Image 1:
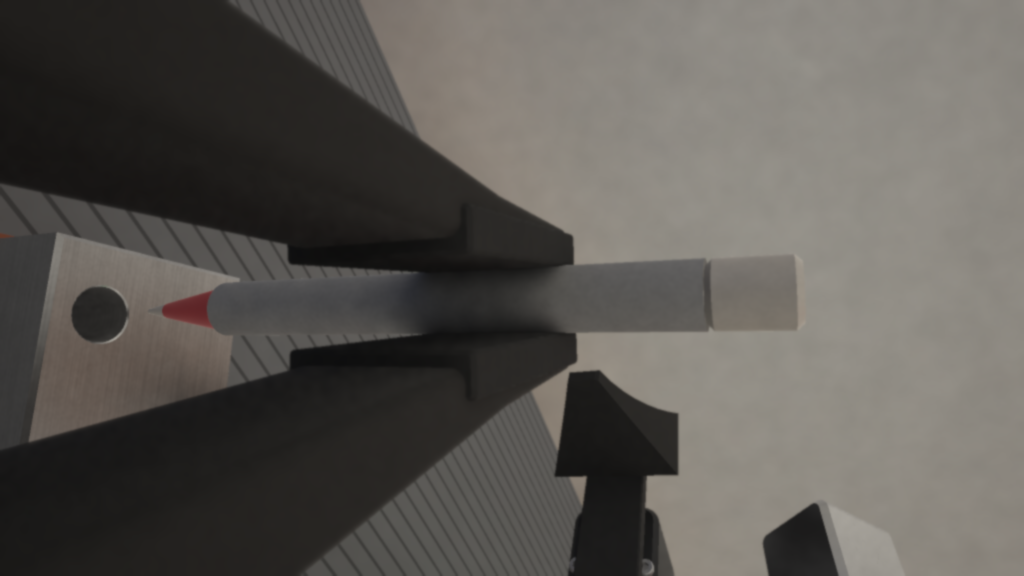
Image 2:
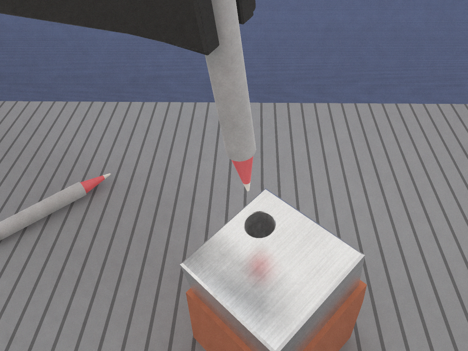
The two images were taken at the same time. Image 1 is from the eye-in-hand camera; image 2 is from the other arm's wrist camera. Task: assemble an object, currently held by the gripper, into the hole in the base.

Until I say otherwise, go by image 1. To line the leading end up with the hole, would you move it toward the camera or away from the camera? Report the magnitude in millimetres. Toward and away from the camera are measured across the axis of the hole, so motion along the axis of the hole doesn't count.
3.5 mm away
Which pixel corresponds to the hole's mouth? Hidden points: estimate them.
(101, 314)
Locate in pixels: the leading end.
(149, 311)
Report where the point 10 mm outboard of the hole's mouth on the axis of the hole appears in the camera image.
(131, 313)
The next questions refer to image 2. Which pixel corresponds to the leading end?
(248, 190)
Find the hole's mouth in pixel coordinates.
(259, 224)
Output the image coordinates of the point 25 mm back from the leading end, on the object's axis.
(239, 144)
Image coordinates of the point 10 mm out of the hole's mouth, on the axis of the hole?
(257, 210)
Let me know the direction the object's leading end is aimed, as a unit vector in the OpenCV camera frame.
[0.14, 0.65, 0.75]
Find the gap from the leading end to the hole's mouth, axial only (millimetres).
20.3
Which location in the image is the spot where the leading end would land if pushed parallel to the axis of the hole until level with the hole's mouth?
(253, 220)
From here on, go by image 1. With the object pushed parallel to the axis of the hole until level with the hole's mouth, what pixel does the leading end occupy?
(86, 313)
